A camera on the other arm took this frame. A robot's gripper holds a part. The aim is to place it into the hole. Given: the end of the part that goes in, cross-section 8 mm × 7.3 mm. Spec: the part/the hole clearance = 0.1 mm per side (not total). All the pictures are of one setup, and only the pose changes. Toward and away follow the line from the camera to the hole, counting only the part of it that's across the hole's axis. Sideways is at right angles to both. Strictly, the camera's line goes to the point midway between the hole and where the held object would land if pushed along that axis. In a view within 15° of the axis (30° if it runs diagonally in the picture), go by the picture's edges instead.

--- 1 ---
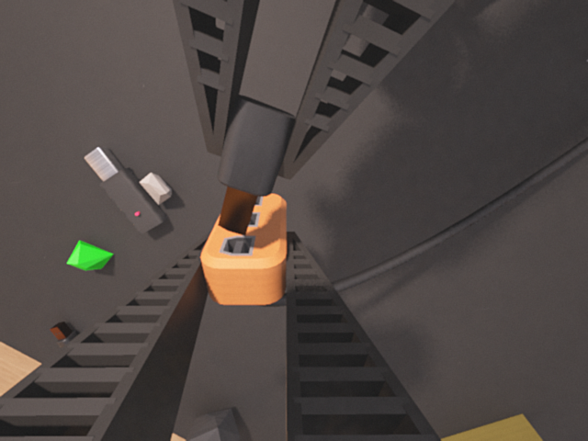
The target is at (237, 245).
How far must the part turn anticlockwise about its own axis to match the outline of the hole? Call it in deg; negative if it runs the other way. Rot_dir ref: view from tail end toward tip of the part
0
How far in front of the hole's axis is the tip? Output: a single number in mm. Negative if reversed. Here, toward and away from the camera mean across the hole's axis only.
4
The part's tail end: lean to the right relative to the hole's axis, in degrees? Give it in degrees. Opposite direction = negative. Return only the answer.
19
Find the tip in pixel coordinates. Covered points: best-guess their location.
(233, 224)
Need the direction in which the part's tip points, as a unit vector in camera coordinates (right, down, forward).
[-0.33, 0.82, 0.47]

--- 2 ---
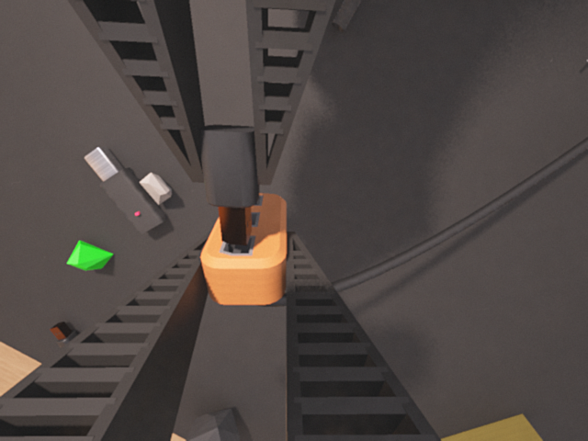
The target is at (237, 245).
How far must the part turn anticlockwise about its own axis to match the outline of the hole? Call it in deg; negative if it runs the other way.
3
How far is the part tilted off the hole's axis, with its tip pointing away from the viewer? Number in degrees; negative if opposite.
-1
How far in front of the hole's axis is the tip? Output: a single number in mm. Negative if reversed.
0
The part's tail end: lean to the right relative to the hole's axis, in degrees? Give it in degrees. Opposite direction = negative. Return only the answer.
2
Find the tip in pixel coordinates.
(237, 237)
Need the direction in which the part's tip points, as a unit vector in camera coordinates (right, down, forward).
[-0.04, 0.87, 0.49]

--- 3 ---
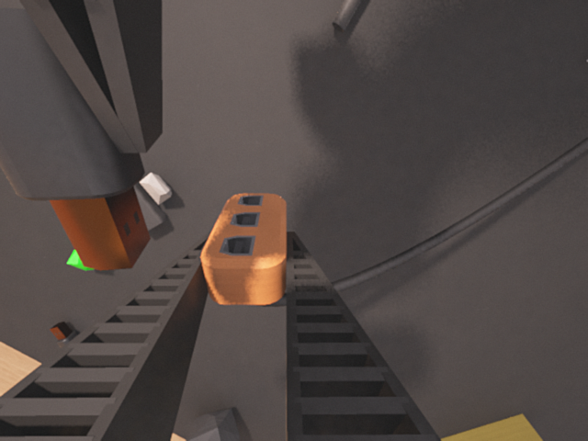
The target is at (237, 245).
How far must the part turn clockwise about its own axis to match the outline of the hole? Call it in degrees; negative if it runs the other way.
7
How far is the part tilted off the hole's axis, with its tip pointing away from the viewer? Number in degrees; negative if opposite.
0
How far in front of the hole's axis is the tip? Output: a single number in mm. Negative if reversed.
20
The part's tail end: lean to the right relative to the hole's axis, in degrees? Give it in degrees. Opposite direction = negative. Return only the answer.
1
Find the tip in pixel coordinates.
(118, 254)
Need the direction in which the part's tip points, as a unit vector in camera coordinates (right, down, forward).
[-0.01, 0.86, 0.51]

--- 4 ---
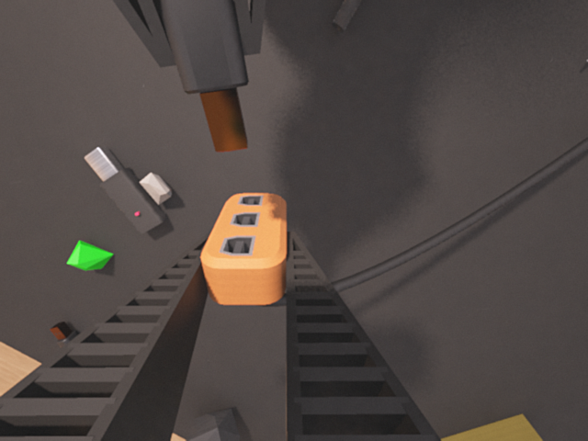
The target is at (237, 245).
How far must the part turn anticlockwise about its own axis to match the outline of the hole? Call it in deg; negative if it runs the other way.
-8
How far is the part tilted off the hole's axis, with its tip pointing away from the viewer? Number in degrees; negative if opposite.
0
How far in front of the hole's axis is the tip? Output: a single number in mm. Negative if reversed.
0
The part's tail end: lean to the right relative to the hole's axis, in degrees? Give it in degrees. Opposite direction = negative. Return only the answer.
-8
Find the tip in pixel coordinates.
(232, 146)
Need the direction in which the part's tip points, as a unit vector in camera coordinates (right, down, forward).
[0.12, 0.83, 0.54]

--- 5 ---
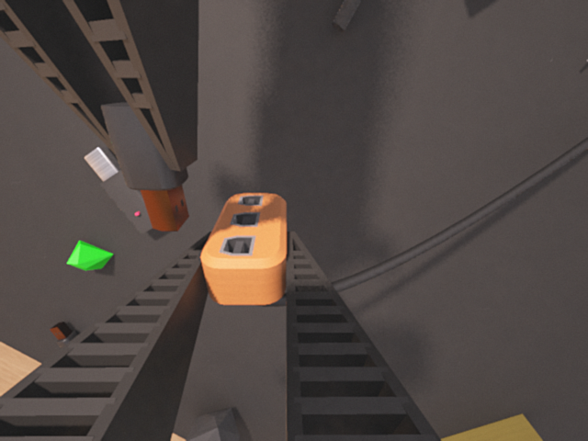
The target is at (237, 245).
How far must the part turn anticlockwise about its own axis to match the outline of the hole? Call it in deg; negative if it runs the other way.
2
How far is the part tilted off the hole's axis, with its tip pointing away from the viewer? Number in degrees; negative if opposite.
0
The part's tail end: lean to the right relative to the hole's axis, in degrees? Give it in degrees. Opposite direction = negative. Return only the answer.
0
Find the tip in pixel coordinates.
(170, 224)
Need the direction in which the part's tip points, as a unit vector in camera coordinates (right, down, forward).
[-0.01, 0.86, 0.51]

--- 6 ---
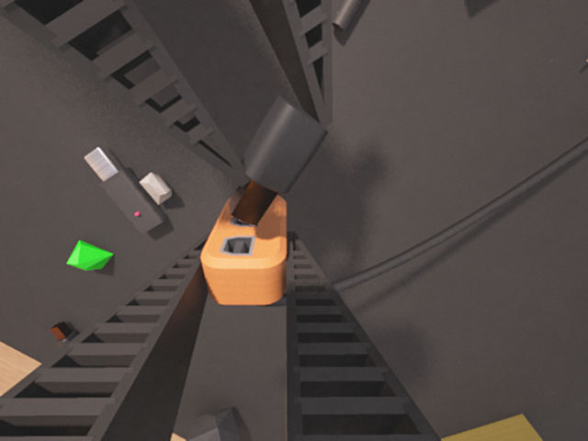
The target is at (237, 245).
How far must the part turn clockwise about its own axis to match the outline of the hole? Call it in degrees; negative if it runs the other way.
17
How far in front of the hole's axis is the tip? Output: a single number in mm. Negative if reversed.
1
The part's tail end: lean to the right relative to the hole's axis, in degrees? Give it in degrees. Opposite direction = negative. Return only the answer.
32
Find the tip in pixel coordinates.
(241, 213)
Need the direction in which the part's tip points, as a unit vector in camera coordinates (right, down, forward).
[-0.54, 0.72, 0.43]

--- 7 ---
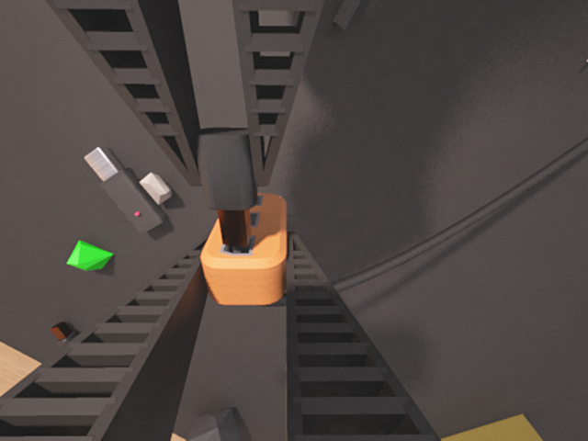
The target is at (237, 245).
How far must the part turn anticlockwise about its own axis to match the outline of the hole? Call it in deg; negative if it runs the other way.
0
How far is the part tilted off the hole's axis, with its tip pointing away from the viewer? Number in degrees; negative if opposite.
0
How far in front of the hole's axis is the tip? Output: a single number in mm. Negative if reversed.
0
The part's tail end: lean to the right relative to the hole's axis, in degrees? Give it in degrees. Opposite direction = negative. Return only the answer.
0
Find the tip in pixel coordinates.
(237, 239)
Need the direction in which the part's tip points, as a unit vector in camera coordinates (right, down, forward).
[-0.01, 0.86, 0.51]
